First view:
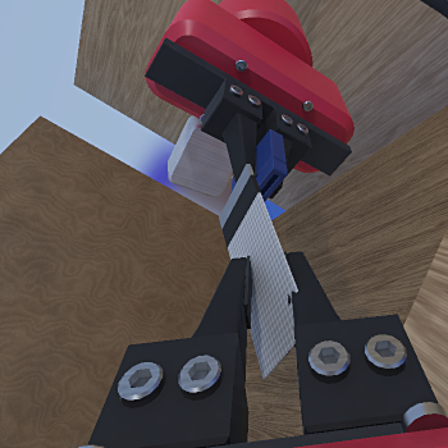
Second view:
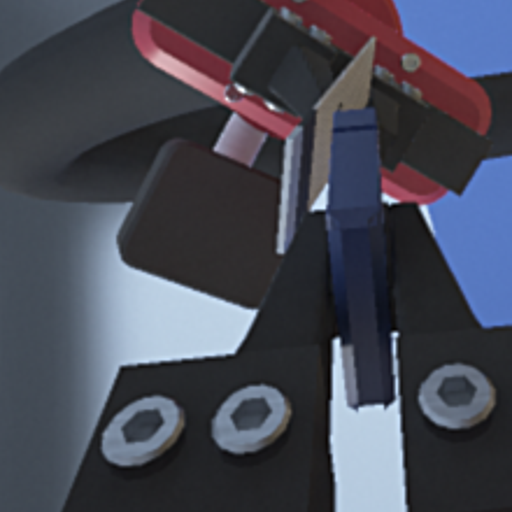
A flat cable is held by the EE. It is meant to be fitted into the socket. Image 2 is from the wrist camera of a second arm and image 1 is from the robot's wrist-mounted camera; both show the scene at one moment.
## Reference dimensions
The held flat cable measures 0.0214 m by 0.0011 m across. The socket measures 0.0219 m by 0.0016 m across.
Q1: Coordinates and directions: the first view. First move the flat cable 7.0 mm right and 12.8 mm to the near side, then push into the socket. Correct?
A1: No. That move goes the wrong way. Swing the flat cable's back end 16° left and 10° to the near side, pivoting on its leading end. Turn it 11° clockwise, as seen from its back end. Shift the flat cable 7.0 mm right and 12.8 mm to the far side. Then guide it straight in.

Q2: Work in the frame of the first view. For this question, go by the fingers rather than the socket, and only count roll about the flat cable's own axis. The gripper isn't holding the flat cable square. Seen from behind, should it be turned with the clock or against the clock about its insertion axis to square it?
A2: It should be turned against the clock.

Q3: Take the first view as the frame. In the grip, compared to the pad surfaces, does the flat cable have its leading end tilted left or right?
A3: Left
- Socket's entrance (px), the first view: (257, 199)
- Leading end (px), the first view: (233, 192)
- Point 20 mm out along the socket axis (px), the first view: (258, 247)
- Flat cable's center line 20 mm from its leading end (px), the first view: (253, 255)
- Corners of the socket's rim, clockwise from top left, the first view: (275, 174), (279, 176), (241, 221), (237, 219)
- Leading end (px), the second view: (284, 198)
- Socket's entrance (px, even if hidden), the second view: (362, 192)
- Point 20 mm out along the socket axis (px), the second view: (361, 124)
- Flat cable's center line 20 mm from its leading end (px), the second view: (330, 135)
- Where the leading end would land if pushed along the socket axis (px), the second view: (276, 246)
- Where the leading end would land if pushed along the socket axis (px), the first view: (235, 166)

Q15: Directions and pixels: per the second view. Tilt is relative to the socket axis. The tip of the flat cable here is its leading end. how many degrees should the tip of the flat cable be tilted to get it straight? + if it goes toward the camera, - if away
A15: +3°

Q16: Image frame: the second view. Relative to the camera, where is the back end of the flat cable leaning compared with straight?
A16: Toward the camera
